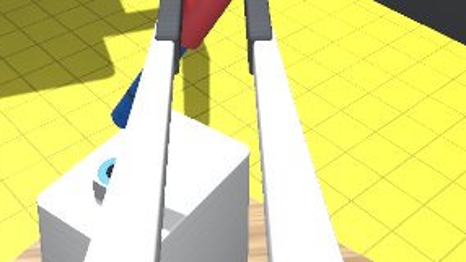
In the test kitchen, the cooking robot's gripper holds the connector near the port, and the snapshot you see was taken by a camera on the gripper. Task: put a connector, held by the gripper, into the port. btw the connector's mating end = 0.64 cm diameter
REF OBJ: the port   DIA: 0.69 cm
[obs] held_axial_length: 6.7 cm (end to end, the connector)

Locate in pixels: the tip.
(119, 122)

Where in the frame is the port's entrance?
(119, 171)

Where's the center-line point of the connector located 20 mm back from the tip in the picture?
(160, 64)

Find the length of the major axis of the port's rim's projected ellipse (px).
27

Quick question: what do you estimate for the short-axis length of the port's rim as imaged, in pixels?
19

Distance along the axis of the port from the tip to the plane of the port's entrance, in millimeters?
12.9 mm

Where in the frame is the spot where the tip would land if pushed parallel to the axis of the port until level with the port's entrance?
(121, 163)

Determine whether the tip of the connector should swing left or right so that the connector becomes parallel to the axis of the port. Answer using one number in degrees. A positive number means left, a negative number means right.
-33

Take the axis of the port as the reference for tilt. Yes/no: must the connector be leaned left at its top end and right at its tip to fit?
yes

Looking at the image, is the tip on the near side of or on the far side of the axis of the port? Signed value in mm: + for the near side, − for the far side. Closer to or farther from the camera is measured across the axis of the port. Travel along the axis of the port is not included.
-2.9

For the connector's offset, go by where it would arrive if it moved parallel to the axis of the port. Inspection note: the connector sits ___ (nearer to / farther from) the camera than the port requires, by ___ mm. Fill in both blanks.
Farther from, 2.9 mm
